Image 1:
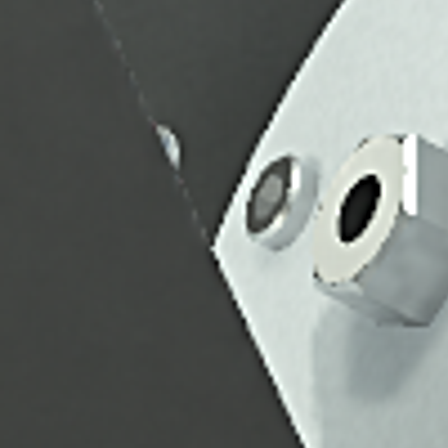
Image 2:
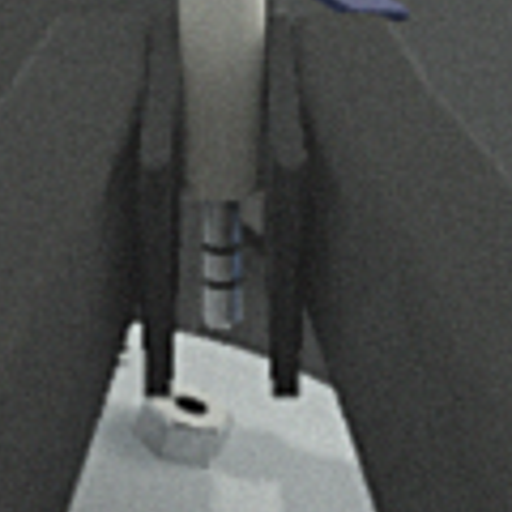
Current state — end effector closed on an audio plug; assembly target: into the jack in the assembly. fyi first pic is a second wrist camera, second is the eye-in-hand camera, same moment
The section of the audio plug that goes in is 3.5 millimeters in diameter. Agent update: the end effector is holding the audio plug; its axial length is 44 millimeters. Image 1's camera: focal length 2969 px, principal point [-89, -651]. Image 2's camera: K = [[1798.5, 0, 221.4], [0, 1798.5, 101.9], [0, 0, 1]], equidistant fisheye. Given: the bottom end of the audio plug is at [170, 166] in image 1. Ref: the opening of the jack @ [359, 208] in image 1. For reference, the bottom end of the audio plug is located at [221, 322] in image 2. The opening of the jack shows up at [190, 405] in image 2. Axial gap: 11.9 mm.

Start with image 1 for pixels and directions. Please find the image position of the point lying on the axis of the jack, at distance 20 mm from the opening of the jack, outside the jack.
[27, 32]
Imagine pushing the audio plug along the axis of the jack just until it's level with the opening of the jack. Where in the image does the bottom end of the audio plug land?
[370, 271]
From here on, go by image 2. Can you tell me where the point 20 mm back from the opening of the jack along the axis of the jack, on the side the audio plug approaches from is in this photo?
[252, 228]
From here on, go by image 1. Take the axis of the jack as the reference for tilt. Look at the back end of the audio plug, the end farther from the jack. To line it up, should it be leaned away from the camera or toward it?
Toward it
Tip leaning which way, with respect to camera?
Toward the camera.
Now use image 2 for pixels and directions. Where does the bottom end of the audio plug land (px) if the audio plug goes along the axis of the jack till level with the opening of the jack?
[184, 427]
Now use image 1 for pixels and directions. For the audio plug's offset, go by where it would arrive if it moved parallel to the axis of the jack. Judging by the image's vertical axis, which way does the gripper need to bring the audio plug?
Up
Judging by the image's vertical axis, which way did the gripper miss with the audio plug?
Down
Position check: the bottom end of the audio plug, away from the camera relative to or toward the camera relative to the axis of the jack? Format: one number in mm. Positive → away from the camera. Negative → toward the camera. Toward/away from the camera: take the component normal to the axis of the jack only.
-3.9
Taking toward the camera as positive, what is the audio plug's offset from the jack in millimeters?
3.9 mm
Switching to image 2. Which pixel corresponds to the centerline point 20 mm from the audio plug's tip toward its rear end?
[221, 123]
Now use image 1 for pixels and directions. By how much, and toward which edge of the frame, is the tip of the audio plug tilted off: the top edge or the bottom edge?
16° toward the top edge
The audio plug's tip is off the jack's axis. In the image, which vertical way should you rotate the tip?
Down
